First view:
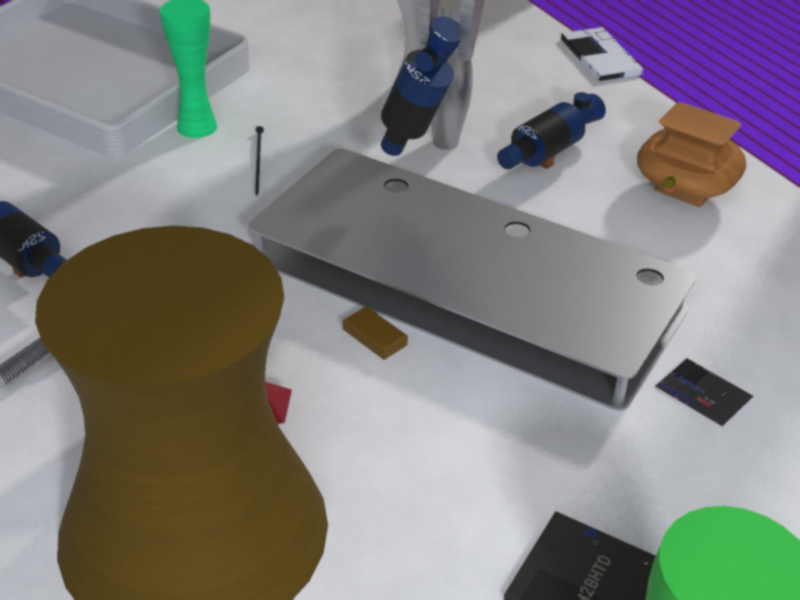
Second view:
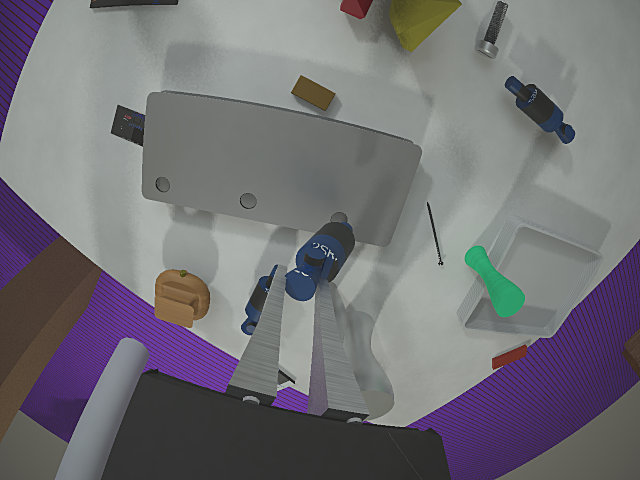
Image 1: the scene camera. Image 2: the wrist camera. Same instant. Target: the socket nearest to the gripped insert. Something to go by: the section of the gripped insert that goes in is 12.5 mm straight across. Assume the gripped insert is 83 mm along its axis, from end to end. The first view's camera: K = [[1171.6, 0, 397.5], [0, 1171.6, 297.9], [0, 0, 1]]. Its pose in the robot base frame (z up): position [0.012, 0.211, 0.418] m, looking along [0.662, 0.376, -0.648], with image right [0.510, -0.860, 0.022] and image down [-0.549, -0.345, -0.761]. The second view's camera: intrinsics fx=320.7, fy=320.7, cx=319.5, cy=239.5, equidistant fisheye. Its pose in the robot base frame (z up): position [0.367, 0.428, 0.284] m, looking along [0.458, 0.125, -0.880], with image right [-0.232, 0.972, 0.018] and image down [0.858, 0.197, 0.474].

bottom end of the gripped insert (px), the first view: [391, 147]
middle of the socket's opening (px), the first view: [396, 185]
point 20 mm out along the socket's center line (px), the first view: [396, 154]
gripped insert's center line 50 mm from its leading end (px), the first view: [424, 79]
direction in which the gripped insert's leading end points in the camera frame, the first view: [-0.33, 0.58, 0.75]
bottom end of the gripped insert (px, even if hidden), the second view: [344, 229]
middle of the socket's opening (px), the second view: [339, 219]
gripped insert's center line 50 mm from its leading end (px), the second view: [321, 258]
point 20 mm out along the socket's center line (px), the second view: [341, 231]
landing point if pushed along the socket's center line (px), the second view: [341, 214]
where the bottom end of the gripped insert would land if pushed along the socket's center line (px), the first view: [390, 189]

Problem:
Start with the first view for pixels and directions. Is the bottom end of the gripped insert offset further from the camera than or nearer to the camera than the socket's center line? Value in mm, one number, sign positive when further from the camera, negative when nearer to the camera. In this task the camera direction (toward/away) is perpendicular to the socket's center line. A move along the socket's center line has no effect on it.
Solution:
-4

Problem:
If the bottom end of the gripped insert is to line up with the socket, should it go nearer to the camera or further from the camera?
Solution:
further

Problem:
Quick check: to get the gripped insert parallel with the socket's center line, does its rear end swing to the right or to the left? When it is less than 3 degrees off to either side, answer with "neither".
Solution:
left

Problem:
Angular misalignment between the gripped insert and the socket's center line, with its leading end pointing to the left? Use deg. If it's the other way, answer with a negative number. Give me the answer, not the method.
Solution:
18

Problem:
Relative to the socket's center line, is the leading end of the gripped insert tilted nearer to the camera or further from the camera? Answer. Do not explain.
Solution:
further

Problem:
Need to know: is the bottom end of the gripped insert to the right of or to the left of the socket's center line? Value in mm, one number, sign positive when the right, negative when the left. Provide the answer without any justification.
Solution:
-3

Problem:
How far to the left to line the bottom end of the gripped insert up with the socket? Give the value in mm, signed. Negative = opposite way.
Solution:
-3
